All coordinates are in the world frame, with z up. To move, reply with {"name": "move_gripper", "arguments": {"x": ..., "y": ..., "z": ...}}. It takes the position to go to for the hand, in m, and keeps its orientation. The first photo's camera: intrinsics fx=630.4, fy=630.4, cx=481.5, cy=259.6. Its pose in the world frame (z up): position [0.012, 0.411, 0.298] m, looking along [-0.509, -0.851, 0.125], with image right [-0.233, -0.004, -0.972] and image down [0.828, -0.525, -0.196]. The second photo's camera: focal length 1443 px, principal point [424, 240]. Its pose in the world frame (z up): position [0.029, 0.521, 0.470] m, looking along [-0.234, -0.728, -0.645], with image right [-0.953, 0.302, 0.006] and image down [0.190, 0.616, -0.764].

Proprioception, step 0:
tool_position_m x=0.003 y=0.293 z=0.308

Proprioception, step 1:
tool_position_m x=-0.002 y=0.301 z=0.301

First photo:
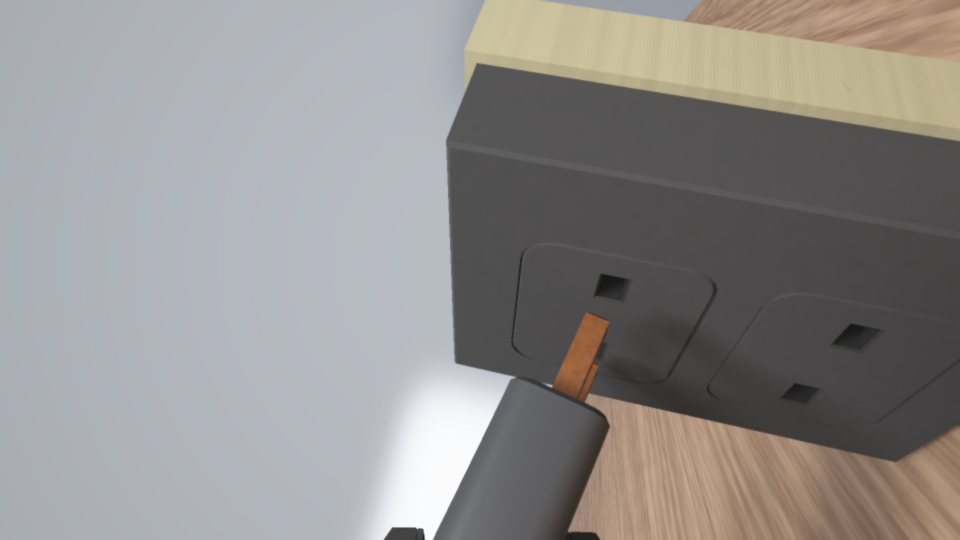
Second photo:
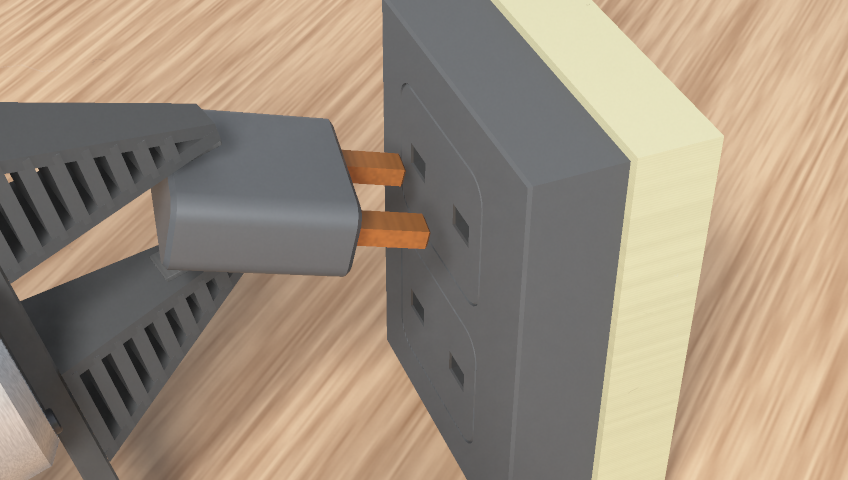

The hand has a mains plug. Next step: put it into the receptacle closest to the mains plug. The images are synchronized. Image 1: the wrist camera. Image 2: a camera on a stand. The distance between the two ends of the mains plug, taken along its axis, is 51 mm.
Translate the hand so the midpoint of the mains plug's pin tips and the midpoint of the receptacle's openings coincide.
{"name": "move_gripper", "arguments": {"x": -0.008, "y": 0.299, "z": 0.300}}
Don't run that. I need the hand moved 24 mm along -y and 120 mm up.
{"name": "move_gripper", "arguments": {"x": -0.002, "y": 0.277, "z": 0.421}}
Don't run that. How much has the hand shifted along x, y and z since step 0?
x=-0.005 y=0.008 z=-0.007
